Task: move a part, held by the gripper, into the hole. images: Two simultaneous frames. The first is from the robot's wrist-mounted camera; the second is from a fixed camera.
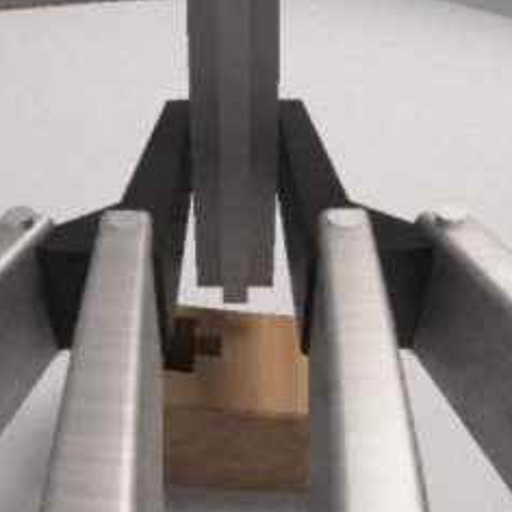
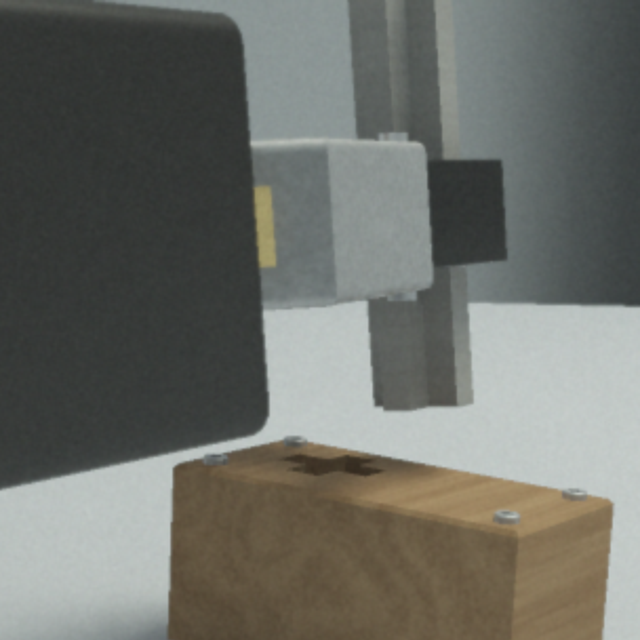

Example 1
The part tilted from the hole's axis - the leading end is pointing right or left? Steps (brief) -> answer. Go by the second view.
Leading end at [423, 405]
50 mm back along its center line: [407, 137]
If it were straight, that would be at [439, 138]
The difference has a component of 31.9 px left
At about 5.43 px/mm, that's 31.9 / 5.43 = 5.9 mm
Its rear end leans asin(5.9 / 50) = 7° that way, so its leading end points right
=> right
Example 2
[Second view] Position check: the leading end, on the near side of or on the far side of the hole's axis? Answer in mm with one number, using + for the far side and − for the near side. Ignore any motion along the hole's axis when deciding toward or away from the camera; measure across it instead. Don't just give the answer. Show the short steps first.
The second view: leading end at [423, 405], hole at [332, 465]
The first view: leading end at [235, 280], hole at [181, 342]
Let g be the gap along the axis, d the offset away from the second view's camera, and s the offset to the right in the second view
s ≈ 16.5 mm
In the second view it looks 12.2 mm out along the axis: 0.98 g + 0.21 d = 12.2
In the first view it looks 11.3 mm across the axis (right is positive): -0.55 d + 0.84 s = 11.3
Solving: g = 11.5 mm, d = 4.7 mm
=> +4.7
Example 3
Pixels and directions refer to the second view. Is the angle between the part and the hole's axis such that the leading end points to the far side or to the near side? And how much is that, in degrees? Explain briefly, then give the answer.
If it were straight, the part would be seen about 80° from end-on
It's seen about 84° from end-on
Its rear end leans 84 - 80 = 4° to the far side, so its leading end points to the near side
=> near side, 4 deg
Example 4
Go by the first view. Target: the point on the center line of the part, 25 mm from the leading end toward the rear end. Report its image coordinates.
[234, 193]
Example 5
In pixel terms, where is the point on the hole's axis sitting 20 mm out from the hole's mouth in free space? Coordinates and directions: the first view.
[189, 279]
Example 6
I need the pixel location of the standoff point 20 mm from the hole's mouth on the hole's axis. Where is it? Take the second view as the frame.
[337, 359]
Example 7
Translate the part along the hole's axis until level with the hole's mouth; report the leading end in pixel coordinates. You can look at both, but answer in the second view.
[419, 464]
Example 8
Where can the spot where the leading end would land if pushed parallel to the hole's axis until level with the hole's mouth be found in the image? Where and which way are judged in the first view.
[228, 314]
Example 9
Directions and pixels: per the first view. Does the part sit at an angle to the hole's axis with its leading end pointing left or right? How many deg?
right, 8 deg
